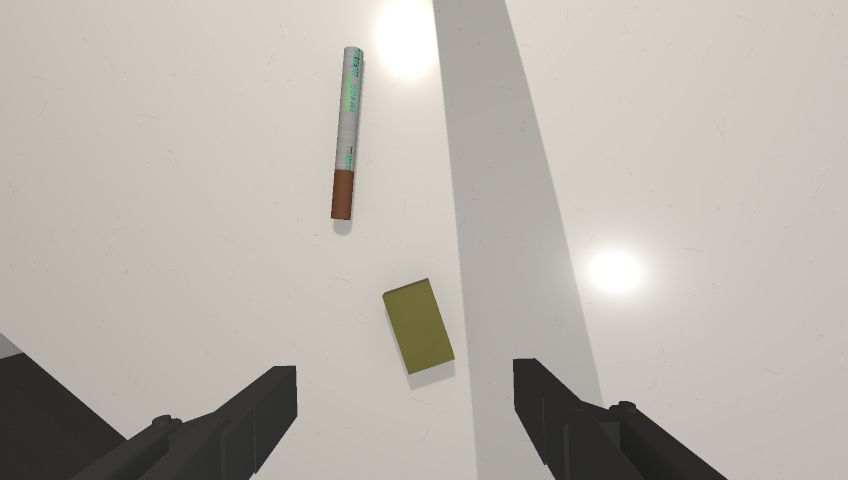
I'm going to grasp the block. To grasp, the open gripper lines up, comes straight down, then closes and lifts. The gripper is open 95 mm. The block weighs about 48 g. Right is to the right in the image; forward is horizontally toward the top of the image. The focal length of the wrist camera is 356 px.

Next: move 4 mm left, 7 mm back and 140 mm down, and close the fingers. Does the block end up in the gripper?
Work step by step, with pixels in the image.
Open fingertips: (351, 327) and (465, 324)
Their height above the table: 9 mm
Way in: clear.
The fingers overlap it by 11 mm from their tips.
Width at the pads: 43 mm
Once gripped, the pads press on it about 5° from head-on.
Weight: about 48 g
Center of mass: (418, 324), 1 mm horizontally from the middle of where it's gripped
The pads can hold that.
Answer: Yes.

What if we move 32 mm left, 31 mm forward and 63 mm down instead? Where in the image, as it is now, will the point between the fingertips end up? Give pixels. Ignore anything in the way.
(357, 294)

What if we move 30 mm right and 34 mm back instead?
(472, 465)
